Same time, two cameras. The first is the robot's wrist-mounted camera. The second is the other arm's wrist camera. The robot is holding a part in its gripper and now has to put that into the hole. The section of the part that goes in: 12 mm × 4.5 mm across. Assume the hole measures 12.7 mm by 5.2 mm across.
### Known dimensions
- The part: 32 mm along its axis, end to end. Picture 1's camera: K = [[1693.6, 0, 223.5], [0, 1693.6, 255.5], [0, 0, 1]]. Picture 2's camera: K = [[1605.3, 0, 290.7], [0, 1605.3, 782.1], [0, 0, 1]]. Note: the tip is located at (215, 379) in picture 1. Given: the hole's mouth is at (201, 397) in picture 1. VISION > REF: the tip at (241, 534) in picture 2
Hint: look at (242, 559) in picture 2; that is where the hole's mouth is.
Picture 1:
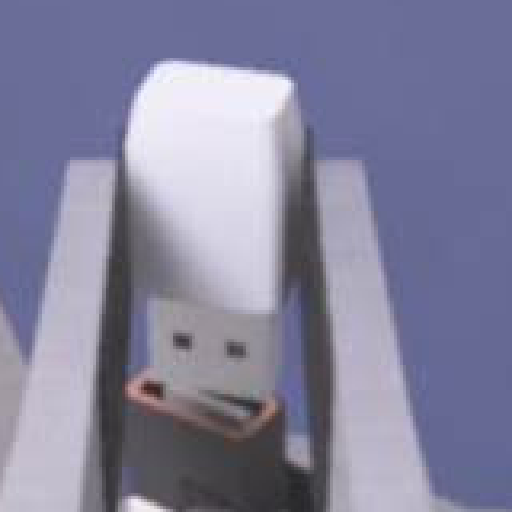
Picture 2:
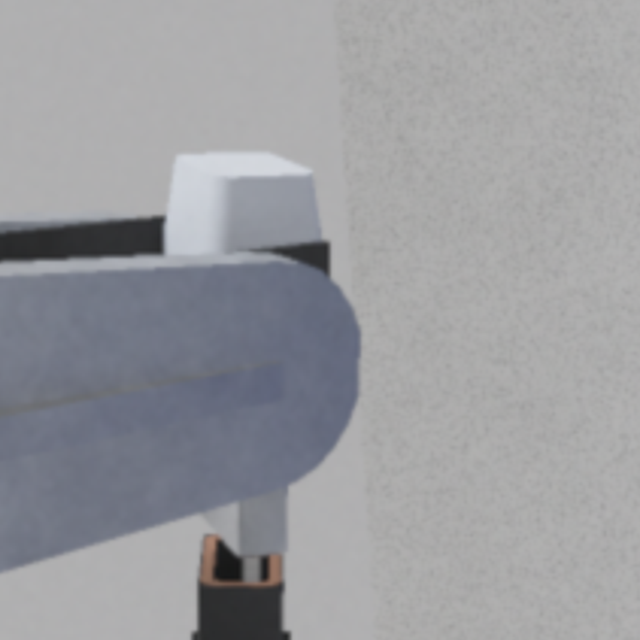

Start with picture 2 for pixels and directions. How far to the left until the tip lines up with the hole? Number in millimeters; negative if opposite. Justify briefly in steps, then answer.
Tip at (241, 534), hole at (242, 559)
Gap along the axis ≈ 3.0 mm
Pushed straight in, it lands at (241, 566)
Its miss has a component of 0.3 px to the left
Scale that way ≈ 10.87 px/mm
Offset = 0.3 / 10.87 = 0.0 mm
So: 0.0
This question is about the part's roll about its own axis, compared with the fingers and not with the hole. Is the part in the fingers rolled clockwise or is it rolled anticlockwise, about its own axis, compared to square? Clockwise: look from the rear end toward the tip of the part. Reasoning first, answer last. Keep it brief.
Across its tip, its midline runs from (218, 537) to (265, 531)
Square in the fingers, that would run from (221, 539) to (261, 529)
So it's rolled about 16° clockwise
So: Clockwise
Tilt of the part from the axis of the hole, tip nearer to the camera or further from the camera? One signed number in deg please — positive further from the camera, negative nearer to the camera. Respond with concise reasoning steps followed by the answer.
If it were straight, the part would be seen about 72° from end-on
It's seen about 70° from end-on
Its rear end leans 72 - 70 = 2° nearer to the camera, so its tip points further from the camera
So: +2
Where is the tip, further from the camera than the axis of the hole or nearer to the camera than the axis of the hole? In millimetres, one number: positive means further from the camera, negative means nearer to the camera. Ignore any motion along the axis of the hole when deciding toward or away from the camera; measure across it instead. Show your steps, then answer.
Picture 2: tip at (241, 534), hole at (242, 559)
Picture 1: tip at (215, 379), hole at (201, 397)
Let g be the gap along the axis, d the offset away from picture 2's camera, and s the offset to the right in picture 2
s ≈ 0.0 mm
In picture 2 it looks 2.2 mm out along the axis: 0.95 g + 0.32 d = 2.2
In picture 1 it looks 1.5 mm across the axis (right is positive): -0.8 d + 0.6 s = 1.5
Solving: g = 2.9 mm, d = -1.9 mm
So: -1.9
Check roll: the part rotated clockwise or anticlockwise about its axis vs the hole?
Anticlockwise
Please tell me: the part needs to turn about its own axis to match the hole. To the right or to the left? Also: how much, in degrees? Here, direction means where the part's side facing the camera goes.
Left, 19 degrees
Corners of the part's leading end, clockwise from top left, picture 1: (163, 355), (281, 376), (269, 404), (149, 382)
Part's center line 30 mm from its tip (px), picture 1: (214, 107)
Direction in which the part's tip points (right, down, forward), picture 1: [0.00, 0.83, 0.56]
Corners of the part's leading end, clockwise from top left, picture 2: (198, 515), (244, 510), (287, 554), (239, 560)
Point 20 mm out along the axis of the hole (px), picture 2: (241, 339)
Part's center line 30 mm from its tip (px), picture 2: (242, 185)
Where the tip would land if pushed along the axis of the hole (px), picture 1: (216, 403)
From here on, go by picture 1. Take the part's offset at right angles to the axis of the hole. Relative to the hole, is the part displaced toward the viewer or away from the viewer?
Toward the viewer
